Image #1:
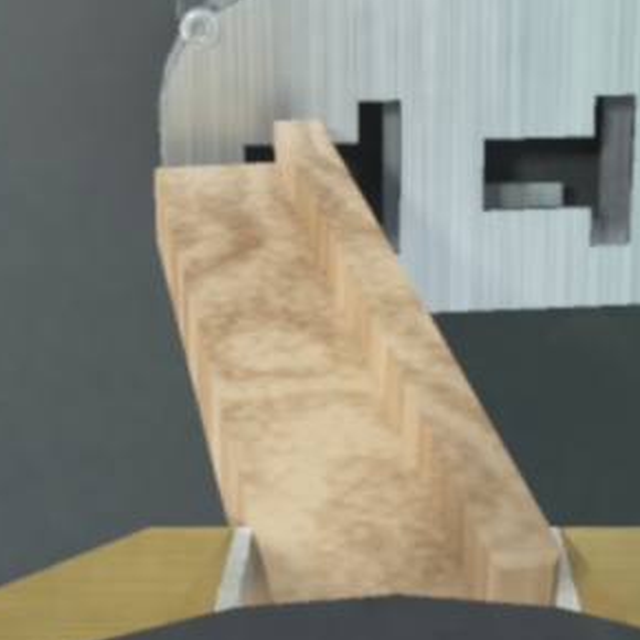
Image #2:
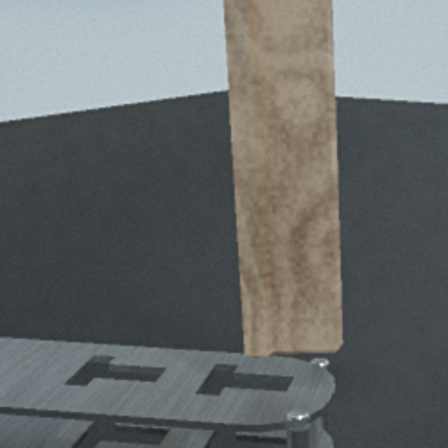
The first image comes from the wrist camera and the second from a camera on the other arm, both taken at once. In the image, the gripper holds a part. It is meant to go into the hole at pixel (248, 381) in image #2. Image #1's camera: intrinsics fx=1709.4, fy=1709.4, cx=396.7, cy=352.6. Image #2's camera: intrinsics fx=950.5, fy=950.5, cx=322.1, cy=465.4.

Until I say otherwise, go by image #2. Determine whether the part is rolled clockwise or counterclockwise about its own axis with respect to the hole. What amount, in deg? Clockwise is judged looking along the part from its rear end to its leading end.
0°
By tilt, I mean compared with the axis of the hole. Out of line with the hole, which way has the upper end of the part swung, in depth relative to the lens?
Away from the lens
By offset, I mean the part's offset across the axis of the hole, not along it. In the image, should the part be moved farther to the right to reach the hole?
No
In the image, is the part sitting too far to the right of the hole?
Yes
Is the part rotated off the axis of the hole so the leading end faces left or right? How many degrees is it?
3° right
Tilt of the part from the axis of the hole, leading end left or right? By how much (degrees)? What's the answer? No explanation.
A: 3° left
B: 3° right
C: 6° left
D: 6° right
B
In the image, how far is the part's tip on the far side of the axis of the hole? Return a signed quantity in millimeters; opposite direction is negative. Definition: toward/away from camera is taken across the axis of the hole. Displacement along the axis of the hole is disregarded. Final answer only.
-2
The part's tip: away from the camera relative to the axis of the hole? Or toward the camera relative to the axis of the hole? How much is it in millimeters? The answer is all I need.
2 mm toward
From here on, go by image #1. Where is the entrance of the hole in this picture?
(323, 180)
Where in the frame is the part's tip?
(236, 198)
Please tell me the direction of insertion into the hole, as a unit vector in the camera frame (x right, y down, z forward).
[-0.14, -0.30, 0.94]
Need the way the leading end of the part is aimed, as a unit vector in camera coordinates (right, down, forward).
[-0.22, -0.43, 0.88]
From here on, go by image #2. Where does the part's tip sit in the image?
(297, 350)
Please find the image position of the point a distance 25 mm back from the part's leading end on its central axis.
(292, 241)
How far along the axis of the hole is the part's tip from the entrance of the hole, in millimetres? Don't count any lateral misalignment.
9 mm
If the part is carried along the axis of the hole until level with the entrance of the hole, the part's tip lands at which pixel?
(296, 384)
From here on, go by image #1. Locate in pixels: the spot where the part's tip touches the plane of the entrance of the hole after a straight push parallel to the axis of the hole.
(233, 184)
